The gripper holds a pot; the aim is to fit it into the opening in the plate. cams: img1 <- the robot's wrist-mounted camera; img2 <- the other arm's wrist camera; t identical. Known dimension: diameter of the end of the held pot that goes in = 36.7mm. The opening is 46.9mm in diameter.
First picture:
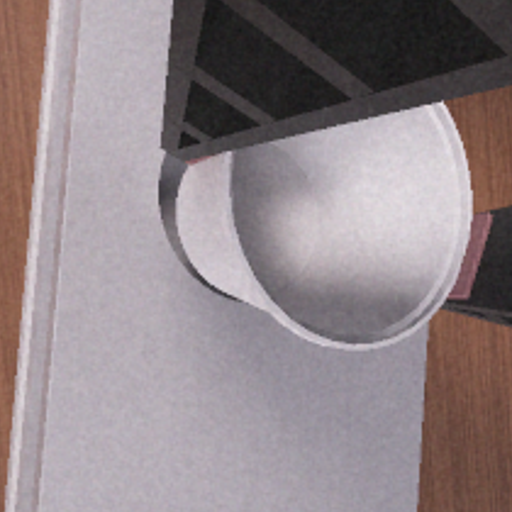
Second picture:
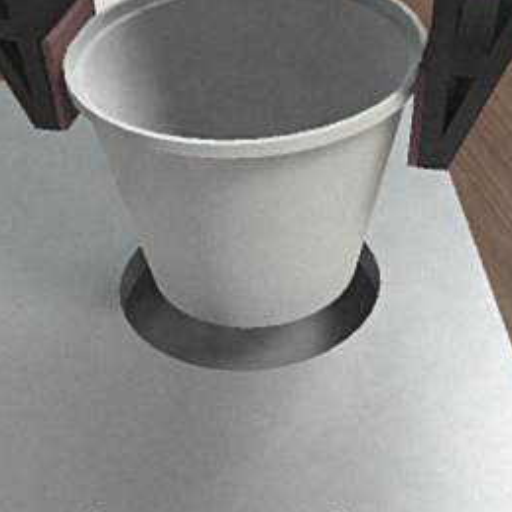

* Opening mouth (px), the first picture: (256,200)
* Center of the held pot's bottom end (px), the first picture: (252,216)
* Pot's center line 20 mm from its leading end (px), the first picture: (301,206)
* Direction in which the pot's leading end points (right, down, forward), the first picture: [-0.54, 0.00, 0.84]
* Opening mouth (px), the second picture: (248,279)
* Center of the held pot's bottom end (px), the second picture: (253,259)
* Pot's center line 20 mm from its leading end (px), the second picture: (249,161)
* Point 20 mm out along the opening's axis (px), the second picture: (243,182)
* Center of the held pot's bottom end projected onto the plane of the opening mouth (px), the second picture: (253,264)
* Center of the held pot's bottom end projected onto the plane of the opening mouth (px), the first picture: (250,217)

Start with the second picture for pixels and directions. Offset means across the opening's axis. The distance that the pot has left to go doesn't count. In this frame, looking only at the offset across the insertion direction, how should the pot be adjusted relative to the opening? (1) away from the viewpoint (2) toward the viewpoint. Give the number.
2

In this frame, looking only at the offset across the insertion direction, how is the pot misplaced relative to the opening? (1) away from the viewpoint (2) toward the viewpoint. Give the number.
1

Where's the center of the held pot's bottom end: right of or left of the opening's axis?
Right

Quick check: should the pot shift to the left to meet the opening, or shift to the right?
It should shift to the left.

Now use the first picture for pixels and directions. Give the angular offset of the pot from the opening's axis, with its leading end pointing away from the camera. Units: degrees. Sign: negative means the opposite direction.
0
